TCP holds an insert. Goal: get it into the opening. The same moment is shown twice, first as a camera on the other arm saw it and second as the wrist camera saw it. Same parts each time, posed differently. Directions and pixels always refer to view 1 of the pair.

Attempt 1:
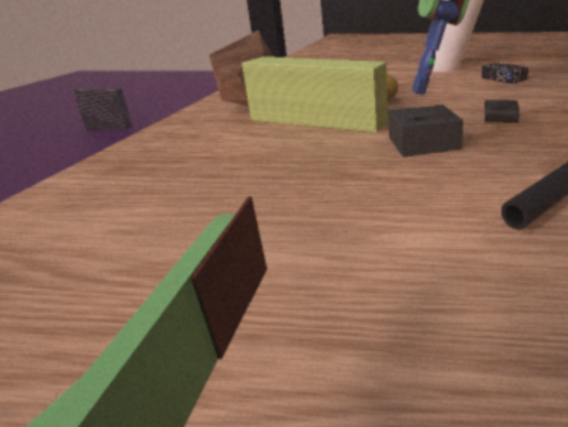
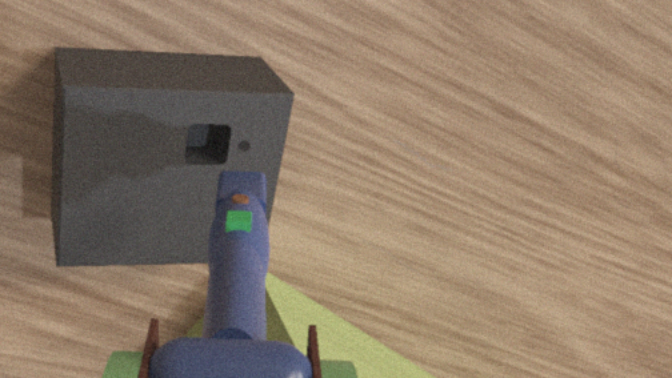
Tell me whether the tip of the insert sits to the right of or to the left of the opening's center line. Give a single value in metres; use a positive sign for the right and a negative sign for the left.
-0.0012
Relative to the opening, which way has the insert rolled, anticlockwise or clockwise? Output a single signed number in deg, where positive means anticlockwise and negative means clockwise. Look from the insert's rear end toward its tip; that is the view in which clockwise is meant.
7
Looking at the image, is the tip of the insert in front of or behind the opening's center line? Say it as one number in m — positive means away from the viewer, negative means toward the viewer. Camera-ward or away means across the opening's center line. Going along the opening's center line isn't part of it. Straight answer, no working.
-0.0009

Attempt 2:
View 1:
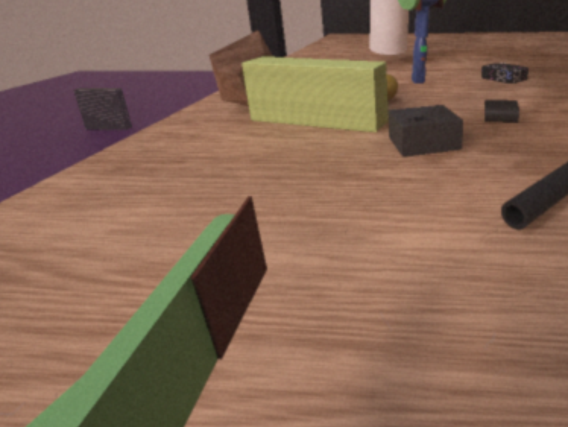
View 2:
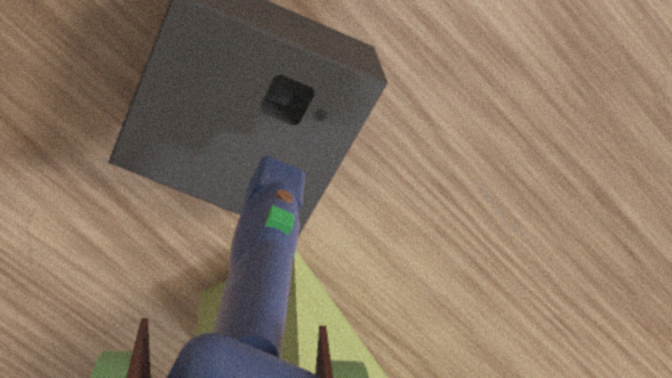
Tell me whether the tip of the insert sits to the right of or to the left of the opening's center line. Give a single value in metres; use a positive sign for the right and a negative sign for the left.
-0.0011
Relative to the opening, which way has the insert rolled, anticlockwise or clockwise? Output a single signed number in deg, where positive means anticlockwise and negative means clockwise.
1
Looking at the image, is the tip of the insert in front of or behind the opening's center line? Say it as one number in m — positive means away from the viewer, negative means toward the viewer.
0.0040

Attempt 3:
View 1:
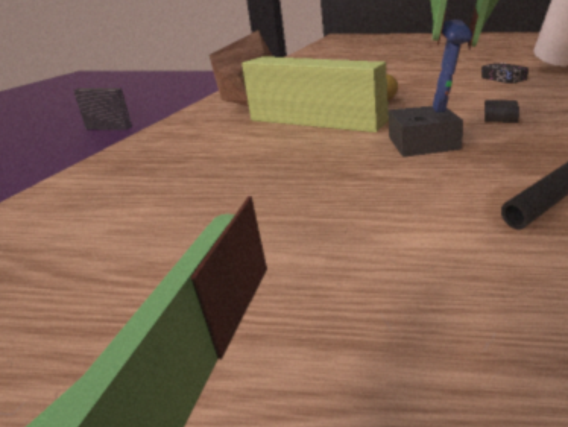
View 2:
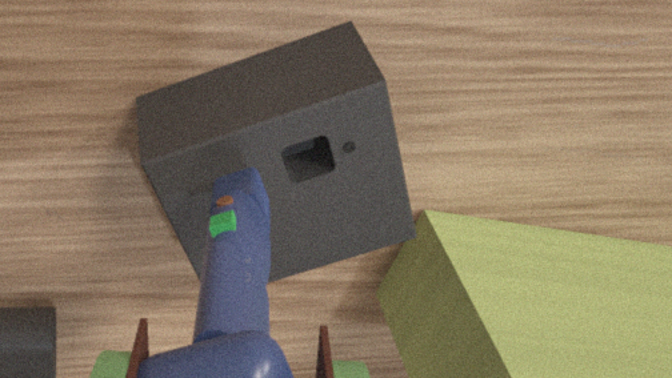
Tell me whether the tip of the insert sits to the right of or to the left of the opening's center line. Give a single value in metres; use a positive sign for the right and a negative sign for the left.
0.0118
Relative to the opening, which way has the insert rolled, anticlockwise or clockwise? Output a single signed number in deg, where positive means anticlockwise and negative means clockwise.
2

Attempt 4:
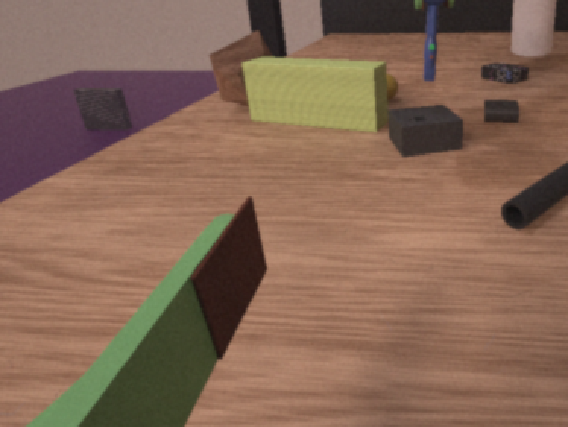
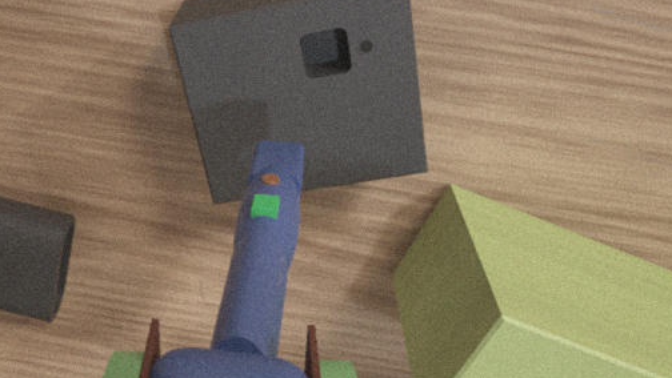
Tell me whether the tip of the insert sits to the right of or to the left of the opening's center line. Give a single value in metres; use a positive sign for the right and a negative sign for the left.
0.0057
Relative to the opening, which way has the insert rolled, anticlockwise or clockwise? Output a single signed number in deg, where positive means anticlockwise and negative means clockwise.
-13
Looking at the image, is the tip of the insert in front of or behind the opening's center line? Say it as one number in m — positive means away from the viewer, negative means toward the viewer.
0.0103

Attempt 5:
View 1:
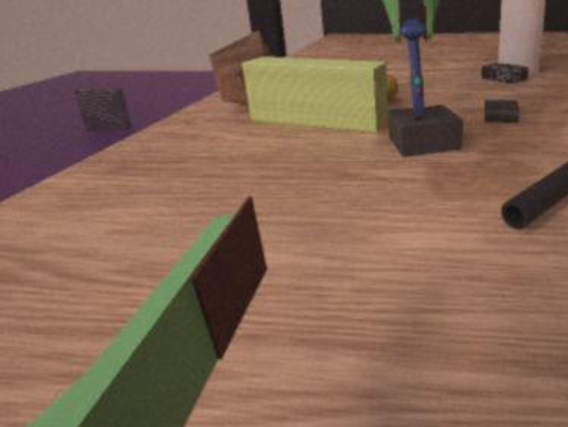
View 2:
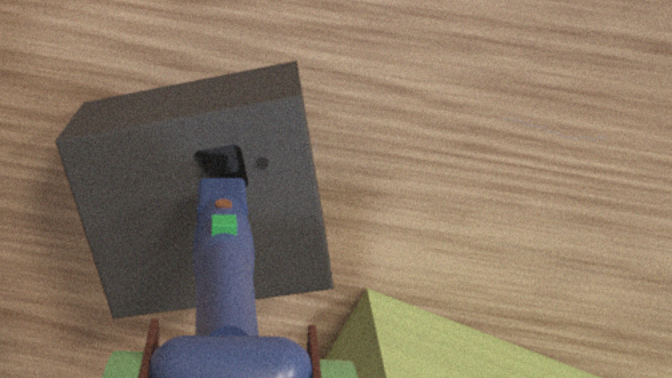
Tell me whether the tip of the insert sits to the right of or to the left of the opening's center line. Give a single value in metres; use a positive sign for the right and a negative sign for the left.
-0.0006
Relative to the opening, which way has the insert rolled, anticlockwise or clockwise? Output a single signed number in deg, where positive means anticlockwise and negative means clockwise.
-12
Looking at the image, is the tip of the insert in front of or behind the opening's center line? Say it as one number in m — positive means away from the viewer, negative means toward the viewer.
0.0025

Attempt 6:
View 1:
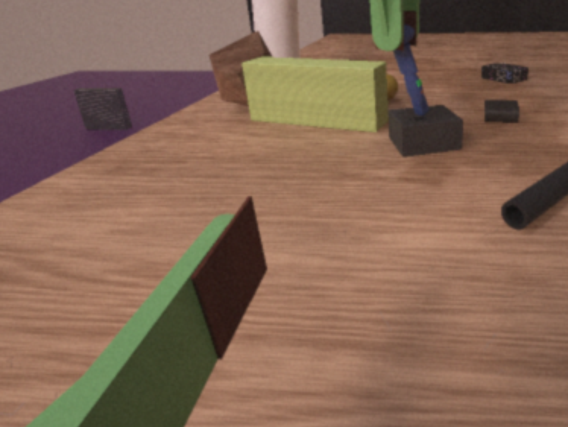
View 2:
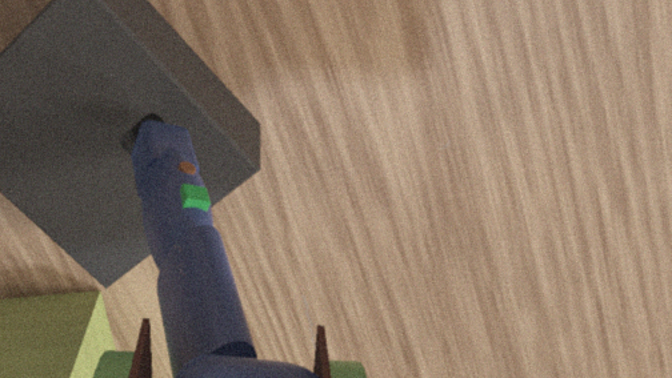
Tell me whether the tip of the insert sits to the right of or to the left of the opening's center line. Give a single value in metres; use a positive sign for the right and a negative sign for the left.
0.0018
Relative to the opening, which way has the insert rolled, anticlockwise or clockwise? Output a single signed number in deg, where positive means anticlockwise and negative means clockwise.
29
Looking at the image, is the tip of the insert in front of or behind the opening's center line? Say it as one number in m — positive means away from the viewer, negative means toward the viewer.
-0.0026
